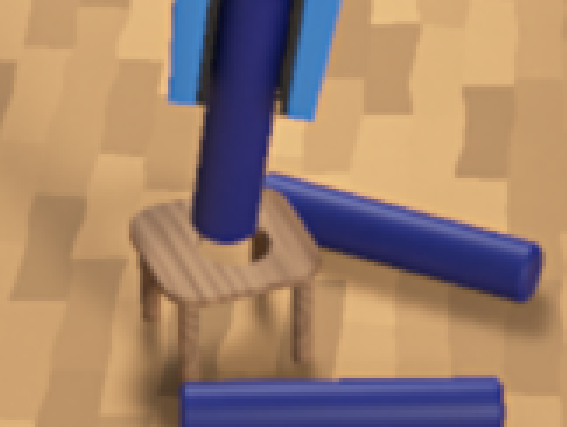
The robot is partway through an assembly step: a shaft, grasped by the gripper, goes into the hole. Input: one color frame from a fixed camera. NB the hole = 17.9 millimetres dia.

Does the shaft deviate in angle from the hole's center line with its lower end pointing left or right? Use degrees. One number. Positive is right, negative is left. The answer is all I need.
-7
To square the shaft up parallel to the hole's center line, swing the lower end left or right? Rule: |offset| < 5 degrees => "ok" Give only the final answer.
right
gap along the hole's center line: 19.4 mm
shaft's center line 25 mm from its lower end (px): [235, 144]
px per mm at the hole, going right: 4.2
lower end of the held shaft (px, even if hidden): [223, 224]
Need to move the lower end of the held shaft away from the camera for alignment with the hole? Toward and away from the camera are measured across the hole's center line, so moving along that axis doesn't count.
yes
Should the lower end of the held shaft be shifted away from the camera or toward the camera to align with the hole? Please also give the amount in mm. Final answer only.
18.8 mm away
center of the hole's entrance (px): [234, 244]
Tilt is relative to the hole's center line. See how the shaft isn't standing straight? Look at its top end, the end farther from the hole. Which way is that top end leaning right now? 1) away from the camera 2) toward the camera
2
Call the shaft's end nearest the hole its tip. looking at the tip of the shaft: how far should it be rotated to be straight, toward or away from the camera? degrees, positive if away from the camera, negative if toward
-9°
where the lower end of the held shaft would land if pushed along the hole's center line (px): [225, 292]
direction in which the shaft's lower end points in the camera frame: [-0.13, 0.61, 0.79]
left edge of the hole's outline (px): [197, 244]
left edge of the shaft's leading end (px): [195, 222]
